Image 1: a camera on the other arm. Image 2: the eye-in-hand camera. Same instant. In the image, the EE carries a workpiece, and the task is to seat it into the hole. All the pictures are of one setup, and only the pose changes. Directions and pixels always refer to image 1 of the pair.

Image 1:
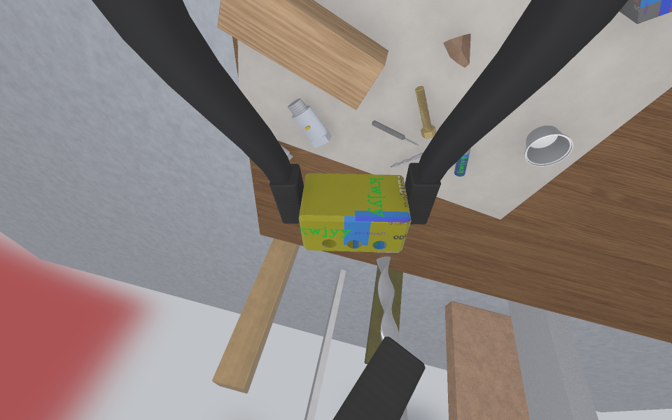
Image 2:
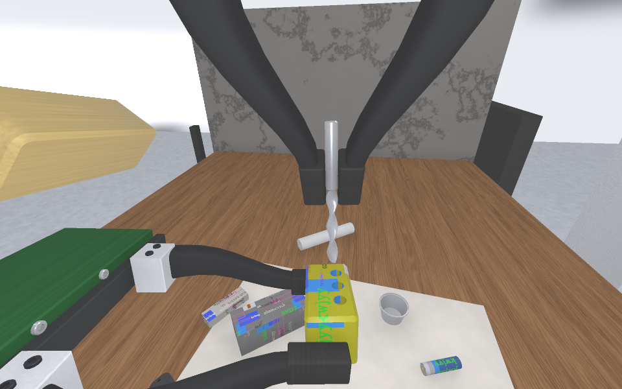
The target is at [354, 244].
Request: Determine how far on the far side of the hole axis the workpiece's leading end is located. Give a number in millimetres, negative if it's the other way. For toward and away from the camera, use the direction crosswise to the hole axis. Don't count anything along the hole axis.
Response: -1
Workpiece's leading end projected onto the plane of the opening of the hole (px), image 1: [382, 242]
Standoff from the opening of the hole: 7 mm

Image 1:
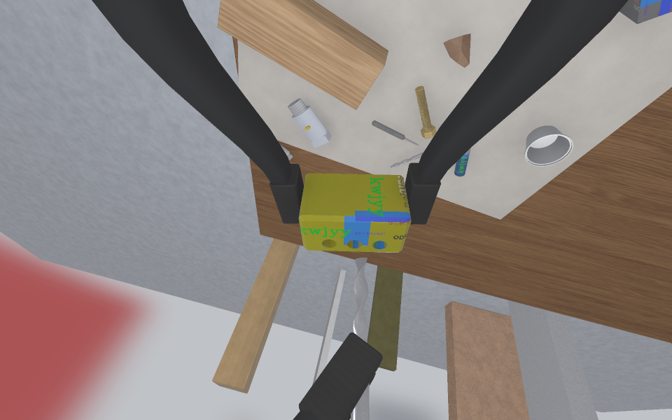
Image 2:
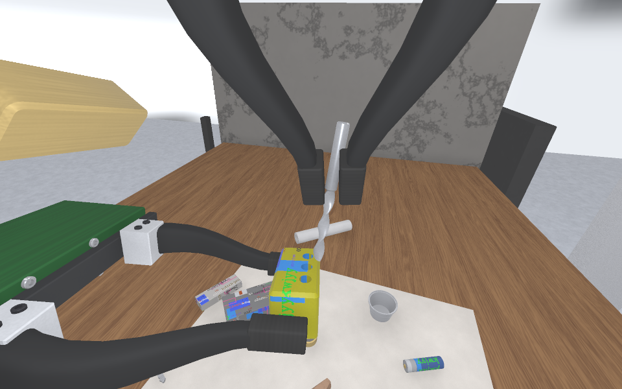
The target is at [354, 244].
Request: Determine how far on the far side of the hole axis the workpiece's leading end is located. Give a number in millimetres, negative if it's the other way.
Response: +5
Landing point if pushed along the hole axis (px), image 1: [360, 251]
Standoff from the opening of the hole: 3 mm

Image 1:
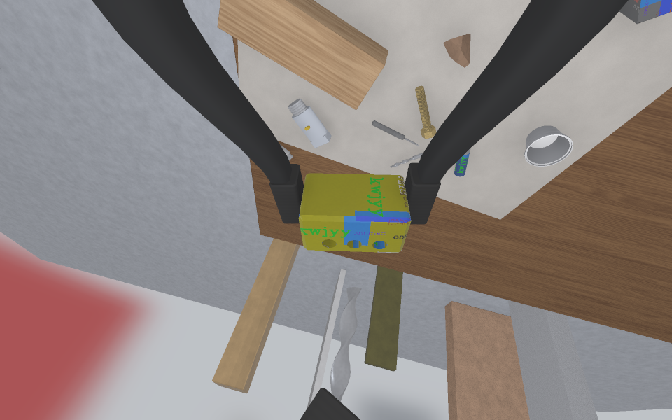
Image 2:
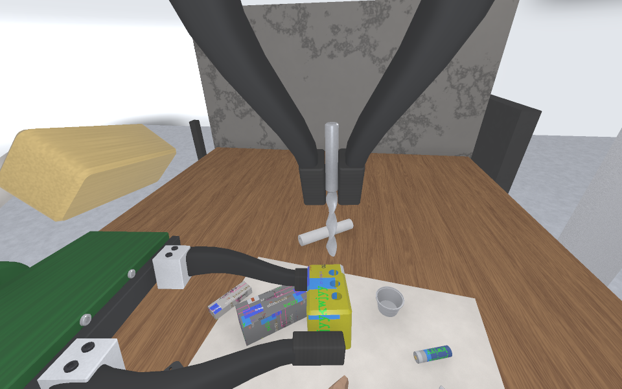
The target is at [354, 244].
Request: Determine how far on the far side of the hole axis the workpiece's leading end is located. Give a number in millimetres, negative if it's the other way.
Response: -2
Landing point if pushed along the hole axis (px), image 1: [353, 241]
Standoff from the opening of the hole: 19 mm

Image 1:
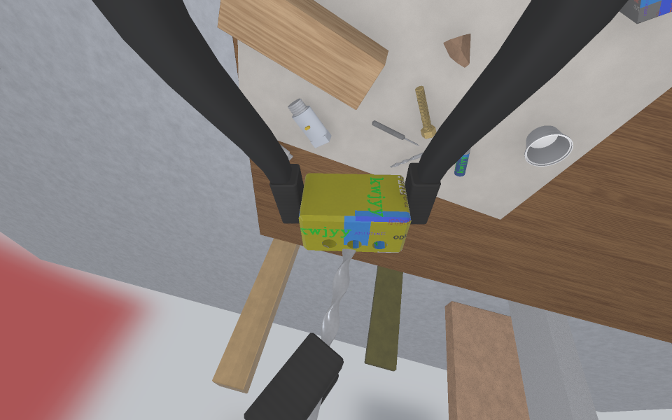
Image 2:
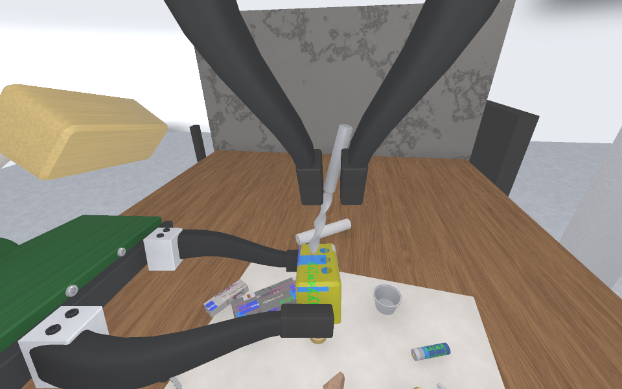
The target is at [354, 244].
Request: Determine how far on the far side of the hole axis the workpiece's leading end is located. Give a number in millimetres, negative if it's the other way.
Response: -7
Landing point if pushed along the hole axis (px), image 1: [349, 233]
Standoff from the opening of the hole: 7 mm
